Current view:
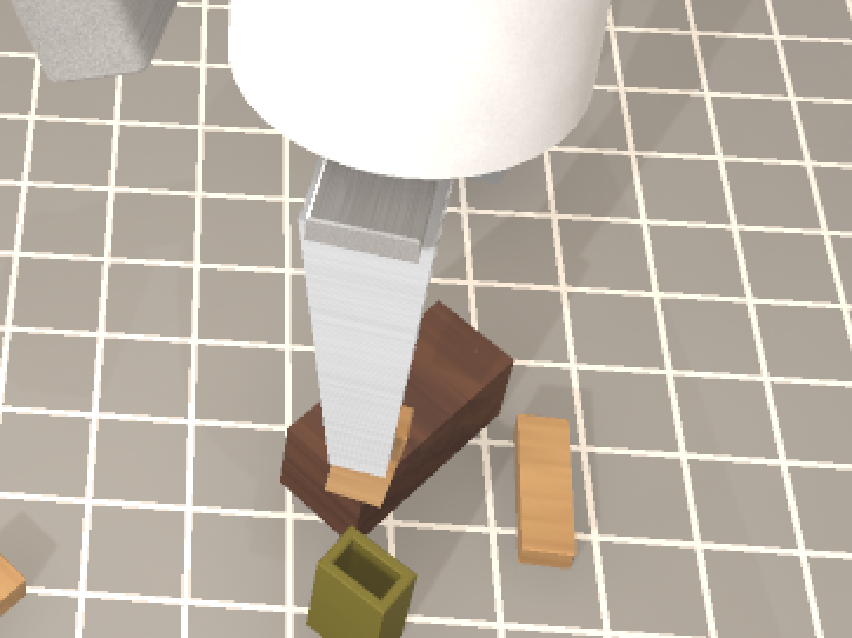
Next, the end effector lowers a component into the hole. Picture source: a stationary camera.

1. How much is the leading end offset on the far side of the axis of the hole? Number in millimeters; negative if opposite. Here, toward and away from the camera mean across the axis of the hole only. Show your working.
Leading end at (355, 484), hole at (367, 568)
Gap along the axis ≈ 22.8 mm
Pushed straight in, it lands at (346, 532)
Its miss has a component of 29.2 px away from the camera
Scale that way ≈ 3.61 px/mm
Offset = 29.2 / 3.61 = 8.1 mm
Final answer: 8.1
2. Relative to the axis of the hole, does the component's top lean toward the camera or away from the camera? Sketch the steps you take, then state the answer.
Leading end at (355, 484)
10 mm back along its center line: (361, 468)
If it were straight, that would be at (360, 462)
The difference has a component of 5.3 px toward the camera
At about 3.63 px/mm, that's 5.3 / 3.63 = 1.5 mm
Its top leans asin(1.5 / 10) = 9° that way, so its leading end points away from the camera
Final answer: toward
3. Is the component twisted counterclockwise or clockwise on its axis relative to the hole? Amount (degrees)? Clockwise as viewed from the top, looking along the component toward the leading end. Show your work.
Across its leading end, its midline runs from (330, 476) to (381, 492)
Matched to the hole, that would run from (334, 467) to (376, 501)
So it's rolled about 24° counterclockwise
Final answer: counterclockwise, 24°
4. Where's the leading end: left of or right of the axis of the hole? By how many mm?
left, 6.7 mm
